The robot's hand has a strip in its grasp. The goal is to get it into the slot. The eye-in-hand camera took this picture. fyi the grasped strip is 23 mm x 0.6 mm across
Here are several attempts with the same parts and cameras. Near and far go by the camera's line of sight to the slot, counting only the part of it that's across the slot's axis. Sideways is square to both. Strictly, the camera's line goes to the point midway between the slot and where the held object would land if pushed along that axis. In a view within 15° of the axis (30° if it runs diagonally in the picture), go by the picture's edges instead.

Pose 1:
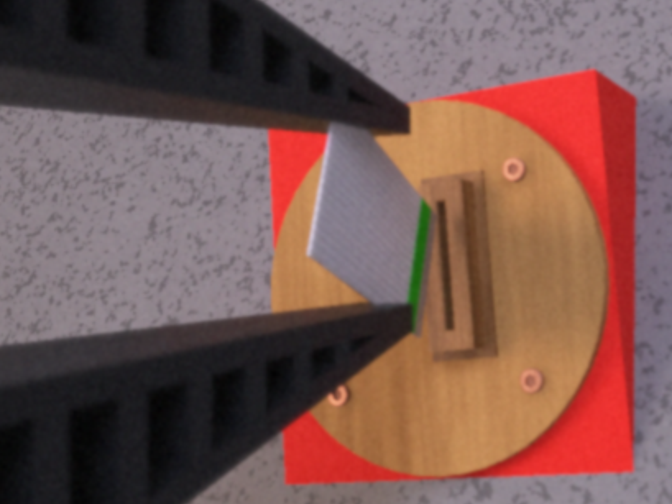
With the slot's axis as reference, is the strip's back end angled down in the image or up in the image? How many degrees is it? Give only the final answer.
15° up

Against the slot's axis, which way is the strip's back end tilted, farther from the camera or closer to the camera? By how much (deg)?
12° closer

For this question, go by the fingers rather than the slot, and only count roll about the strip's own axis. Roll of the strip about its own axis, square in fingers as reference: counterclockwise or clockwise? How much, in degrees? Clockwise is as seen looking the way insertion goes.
3° clockwise

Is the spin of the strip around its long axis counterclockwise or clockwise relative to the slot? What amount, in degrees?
6° clockwise

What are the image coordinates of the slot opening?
[445, 265]

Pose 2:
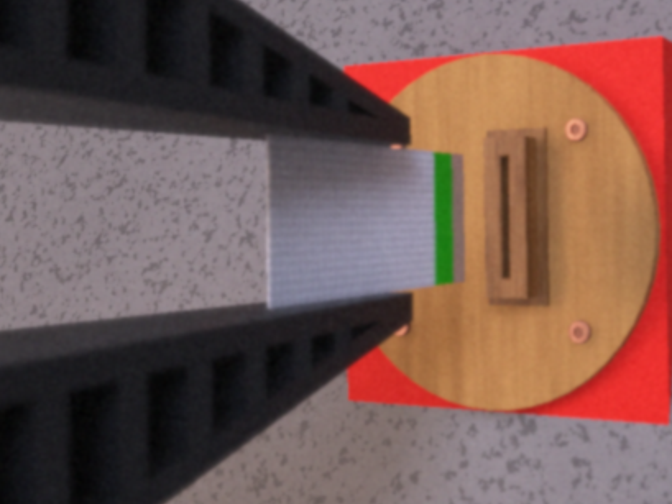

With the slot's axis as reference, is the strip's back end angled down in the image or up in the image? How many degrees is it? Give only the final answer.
0°

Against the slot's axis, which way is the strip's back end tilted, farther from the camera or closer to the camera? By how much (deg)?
0°

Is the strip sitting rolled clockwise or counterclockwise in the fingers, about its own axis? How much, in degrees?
0°

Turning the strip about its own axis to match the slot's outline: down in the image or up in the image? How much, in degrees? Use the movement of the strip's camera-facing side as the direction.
0°

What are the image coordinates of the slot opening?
[504, 217]

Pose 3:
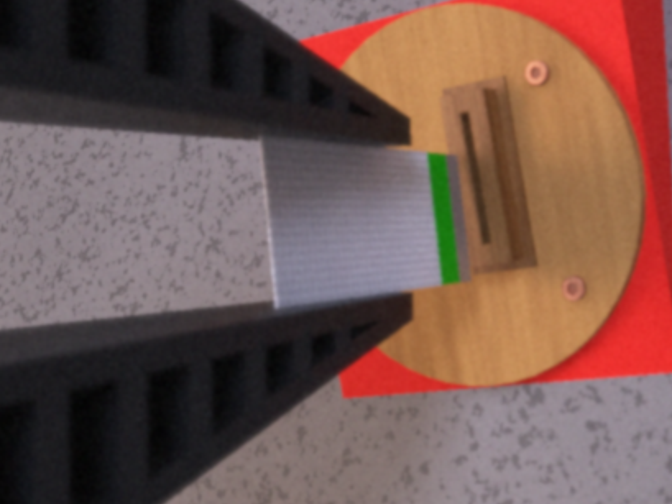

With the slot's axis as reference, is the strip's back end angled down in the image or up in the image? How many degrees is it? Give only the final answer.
5° up

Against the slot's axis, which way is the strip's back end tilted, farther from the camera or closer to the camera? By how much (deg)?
0°

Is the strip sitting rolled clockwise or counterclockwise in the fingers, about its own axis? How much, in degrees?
7° counterclockwise

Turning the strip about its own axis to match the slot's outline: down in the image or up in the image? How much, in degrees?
0°

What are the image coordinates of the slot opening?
[475, 178]

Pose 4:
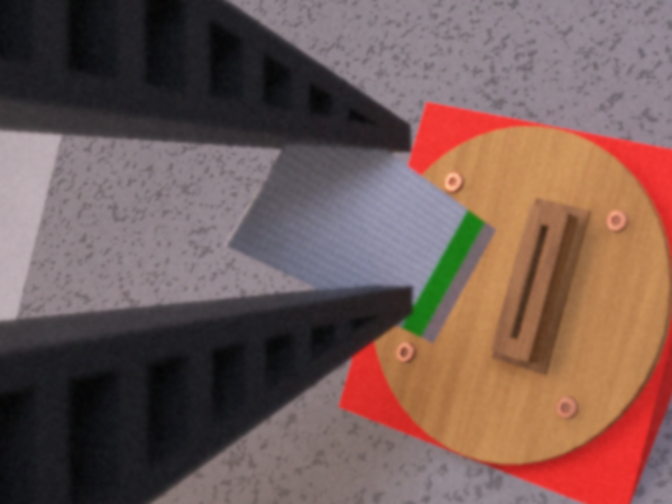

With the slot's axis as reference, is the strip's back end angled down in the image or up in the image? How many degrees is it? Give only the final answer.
11° up

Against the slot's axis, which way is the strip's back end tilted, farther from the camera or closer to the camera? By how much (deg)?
3° farther

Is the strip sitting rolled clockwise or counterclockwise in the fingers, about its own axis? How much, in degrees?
22° clockwise

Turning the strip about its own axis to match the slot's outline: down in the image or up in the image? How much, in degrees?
9° up

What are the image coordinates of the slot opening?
[529, 281]

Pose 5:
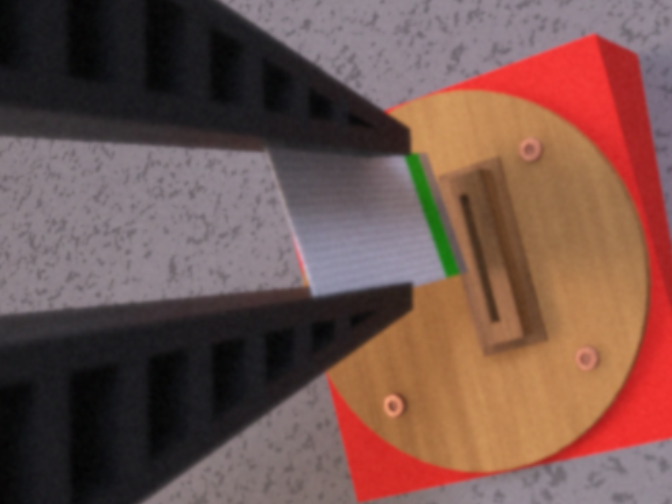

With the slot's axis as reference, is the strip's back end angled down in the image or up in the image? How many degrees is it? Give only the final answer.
2° down

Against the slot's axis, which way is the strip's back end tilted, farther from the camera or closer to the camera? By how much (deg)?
5° closer

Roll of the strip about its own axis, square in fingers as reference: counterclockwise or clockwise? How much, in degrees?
19° counterclockwise

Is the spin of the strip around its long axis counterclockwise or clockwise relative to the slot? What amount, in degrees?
4° counterclockwise

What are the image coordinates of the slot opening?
[479, 258]

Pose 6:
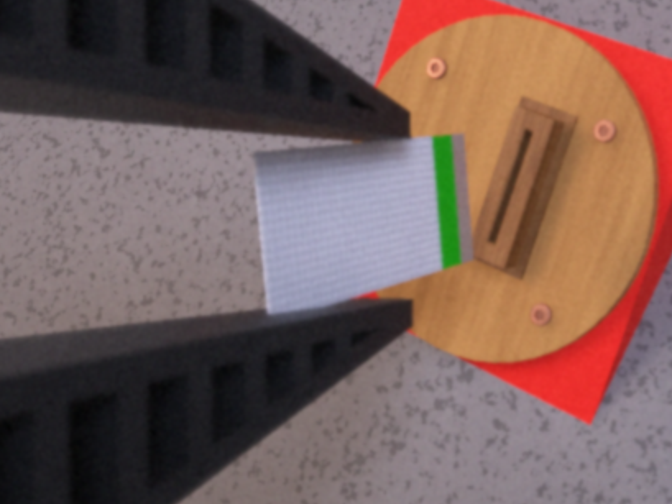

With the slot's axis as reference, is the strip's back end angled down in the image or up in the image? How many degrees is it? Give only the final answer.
7° down

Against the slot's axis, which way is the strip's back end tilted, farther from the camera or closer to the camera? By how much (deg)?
2° farther

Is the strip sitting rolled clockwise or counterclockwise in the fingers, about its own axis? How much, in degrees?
0°

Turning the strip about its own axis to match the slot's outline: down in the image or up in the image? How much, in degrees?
22° down

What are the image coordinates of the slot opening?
[509, 187]

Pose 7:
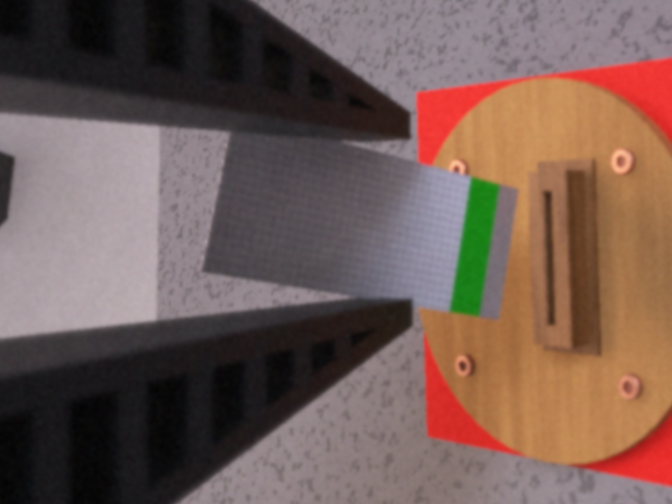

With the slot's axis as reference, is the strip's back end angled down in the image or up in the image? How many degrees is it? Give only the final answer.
15° up

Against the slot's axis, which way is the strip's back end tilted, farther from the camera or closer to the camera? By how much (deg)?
10° farther

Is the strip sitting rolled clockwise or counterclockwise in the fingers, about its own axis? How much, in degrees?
1° counterclockwise

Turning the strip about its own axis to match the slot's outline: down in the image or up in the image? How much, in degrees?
0°

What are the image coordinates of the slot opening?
[549, 258]

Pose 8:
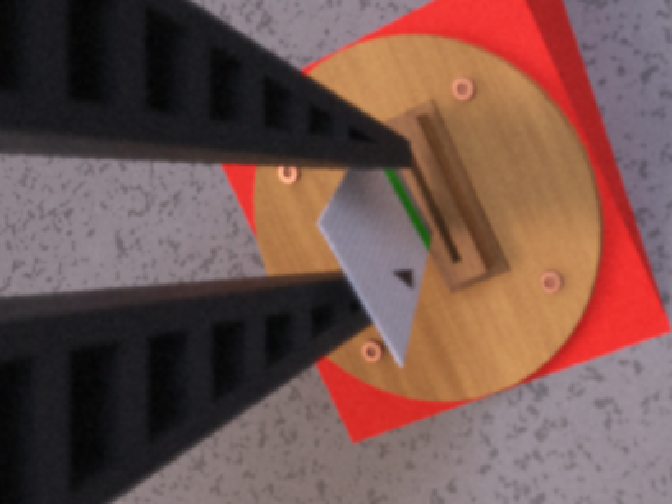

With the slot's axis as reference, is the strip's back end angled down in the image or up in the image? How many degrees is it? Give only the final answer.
14° down

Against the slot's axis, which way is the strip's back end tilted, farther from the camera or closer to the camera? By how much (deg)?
14° closer

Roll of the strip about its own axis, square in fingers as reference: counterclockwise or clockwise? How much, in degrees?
24° counterclockwise

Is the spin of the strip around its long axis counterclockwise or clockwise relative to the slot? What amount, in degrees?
2° clockwise

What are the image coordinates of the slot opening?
[430, 203]
